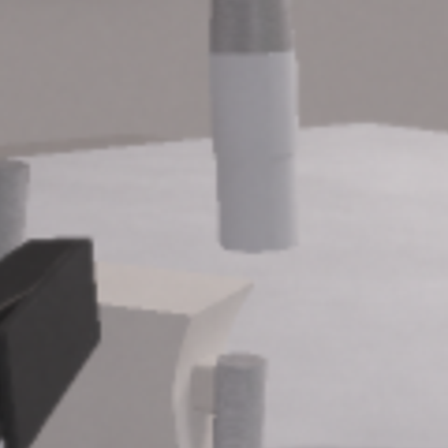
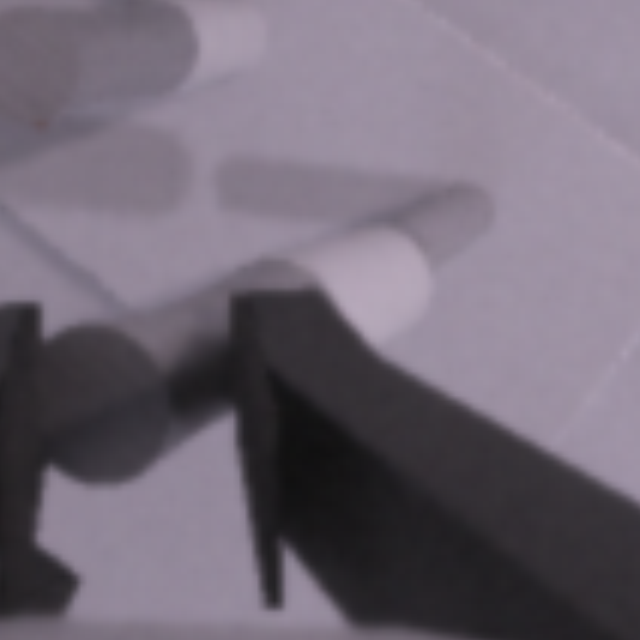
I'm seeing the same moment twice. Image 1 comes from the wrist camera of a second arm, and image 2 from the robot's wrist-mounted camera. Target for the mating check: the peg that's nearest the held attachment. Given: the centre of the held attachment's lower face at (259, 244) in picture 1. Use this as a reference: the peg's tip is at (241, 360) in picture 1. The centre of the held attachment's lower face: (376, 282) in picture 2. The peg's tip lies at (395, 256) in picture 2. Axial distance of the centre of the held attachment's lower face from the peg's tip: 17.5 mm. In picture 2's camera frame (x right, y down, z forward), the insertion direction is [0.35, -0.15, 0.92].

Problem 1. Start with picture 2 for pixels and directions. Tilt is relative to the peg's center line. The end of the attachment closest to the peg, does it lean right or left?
It leans right.
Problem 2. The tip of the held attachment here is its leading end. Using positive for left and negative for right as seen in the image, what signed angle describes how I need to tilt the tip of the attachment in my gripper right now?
4°
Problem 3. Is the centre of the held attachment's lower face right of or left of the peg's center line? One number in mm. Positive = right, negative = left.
2
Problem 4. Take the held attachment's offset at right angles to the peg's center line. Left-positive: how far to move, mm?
2 mm
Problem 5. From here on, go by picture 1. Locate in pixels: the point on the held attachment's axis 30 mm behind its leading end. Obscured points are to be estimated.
(251, 42)
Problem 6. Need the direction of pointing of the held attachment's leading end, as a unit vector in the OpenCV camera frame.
[0.02, 0.98, 0.17]
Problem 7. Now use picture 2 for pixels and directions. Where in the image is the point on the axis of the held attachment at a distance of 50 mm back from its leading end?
(182, 367)
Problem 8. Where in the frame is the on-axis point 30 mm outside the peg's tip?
(323, 302)
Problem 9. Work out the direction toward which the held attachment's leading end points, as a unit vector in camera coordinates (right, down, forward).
[0.42, -0.13, 0.90]
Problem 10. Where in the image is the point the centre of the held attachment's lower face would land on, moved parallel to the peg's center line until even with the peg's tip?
(414, 257)
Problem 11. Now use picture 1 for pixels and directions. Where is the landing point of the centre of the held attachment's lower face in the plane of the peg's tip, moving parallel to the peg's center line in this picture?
(254, 358)
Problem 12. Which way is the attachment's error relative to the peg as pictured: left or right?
Right
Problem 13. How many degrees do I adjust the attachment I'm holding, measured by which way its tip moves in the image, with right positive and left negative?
-4°
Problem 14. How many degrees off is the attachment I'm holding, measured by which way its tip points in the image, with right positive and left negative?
4°
